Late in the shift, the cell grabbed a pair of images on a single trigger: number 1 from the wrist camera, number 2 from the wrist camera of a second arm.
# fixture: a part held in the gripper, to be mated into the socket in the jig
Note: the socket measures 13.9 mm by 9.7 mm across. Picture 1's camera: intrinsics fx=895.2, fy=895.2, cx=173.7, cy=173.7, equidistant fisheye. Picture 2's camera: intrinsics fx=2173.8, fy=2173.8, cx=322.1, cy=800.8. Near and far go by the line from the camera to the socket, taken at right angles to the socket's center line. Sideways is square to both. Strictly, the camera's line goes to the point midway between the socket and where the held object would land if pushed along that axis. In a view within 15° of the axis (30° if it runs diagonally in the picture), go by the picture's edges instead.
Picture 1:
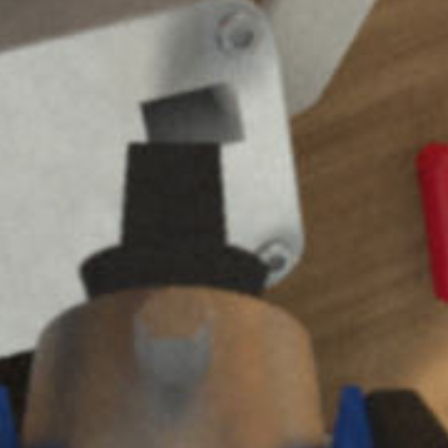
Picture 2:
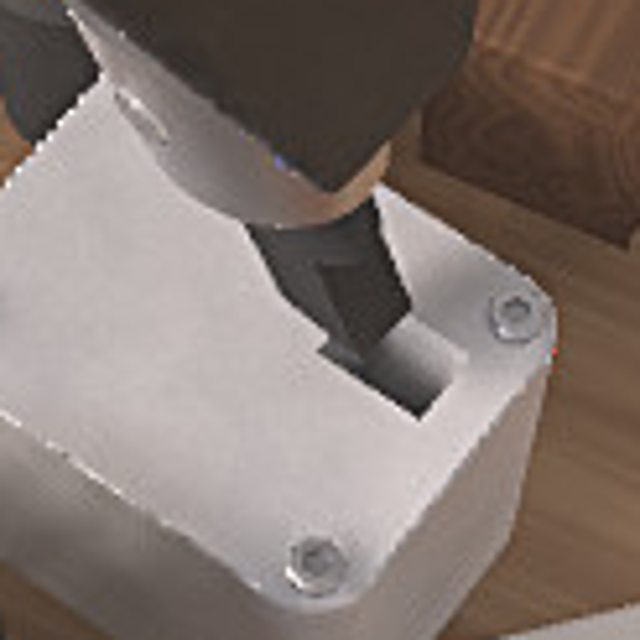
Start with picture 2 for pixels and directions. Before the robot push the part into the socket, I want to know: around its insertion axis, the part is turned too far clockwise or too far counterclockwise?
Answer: Too far clockwise

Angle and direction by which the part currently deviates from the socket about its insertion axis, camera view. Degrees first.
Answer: 9° clockwise

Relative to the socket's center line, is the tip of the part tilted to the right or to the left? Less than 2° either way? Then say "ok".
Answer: right

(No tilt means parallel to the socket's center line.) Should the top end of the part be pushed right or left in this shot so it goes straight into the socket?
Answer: Right.

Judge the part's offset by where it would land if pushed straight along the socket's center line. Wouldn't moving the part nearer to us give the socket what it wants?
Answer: Yes

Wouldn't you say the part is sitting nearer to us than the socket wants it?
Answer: No
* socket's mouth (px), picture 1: (193, 122)
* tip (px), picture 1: (173, 166)
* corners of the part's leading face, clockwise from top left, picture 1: (129, 142), (218, 142), (216, 188), (131, 188)
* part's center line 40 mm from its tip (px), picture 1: (173, 399)
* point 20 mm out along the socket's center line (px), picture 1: (228, 182)
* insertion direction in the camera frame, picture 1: [-0.19, -0.42, 0.89]
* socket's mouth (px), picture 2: (393, 354)
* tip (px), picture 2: (348, 305)
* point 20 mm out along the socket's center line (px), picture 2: (402, 256)
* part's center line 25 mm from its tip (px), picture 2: (285, 171)
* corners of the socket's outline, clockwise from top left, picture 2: (367, 289), (471, 356), (420, 420), (316, 352)
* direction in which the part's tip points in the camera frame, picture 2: [0.25, 0.30, 0.92]
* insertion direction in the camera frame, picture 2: [-0.01, 0.30, 0.96]
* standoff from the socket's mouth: 8.0 mm
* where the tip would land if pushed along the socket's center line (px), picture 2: (347, 343)
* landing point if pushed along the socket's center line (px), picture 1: (162, 142)

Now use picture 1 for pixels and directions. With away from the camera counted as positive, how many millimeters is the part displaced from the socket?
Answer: 0.6 mm

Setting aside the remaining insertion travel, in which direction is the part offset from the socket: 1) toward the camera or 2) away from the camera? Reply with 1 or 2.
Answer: 2

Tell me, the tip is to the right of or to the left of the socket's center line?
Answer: left
